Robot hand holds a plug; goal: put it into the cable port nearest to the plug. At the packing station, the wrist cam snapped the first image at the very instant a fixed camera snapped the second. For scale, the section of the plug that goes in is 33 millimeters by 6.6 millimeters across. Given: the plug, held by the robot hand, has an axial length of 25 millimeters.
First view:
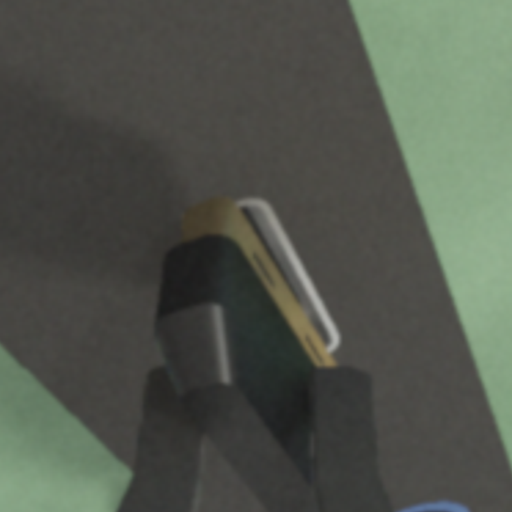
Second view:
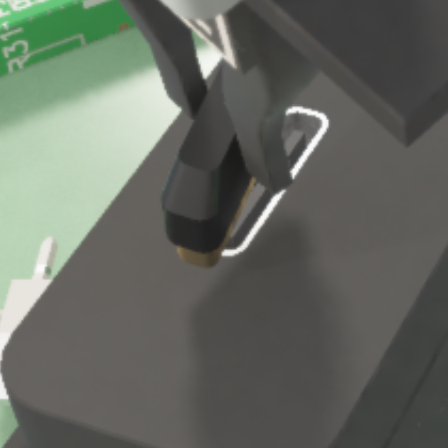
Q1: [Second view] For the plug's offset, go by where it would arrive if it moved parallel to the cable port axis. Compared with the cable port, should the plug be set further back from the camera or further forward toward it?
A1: Further back
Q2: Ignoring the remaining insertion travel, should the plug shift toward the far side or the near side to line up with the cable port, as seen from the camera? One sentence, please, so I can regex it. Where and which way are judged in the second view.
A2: It should shift toward the far side.
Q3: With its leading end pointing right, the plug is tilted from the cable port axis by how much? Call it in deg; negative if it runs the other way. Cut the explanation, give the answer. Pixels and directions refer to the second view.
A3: -4
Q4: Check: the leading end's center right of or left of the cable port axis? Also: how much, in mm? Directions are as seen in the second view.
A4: 4.8 mm left
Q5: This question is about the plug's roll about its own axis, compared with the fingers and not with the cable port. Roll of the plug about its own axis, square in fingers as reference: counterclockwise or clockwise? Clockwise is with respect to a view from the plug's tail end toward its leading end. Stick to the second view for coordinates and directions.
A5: counterclockwise
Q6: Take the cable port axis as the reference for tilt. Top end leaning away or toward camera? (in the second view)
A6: toward
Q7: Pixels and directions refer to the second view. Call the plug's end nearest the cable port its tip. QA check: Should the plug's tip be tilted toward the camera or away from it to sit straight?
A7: The tip should be tilted 16° toward the camera.
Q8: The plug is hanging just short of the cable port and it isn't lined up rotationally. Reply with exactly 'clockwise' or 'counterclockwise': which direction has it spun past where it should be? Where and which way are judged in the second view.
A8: counterclockwise
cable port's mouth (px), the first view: (275, 290)
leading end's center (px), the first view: (266, 297)
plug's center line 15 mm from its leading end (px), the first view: (261, 387)
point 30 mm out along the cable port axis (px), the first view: (333, 475)
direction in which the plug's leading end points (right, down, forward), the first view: [0.06, -0.78, 0.62]
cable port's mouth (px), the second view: (263, 178)
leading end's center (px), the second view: (233, 181)
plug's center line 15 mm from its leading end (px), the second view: (230, 134)
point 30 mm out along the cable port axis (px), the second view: (239, 47)
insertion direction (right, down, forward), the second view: [0.00, 0.70, 0.72]
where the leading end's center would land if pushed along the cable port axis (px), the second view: (240, 213)
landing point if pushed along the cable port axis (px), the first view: (252, 252)
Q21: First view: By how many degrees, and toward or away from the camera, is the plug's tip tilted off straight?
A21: 9 degrees, away from the camera.
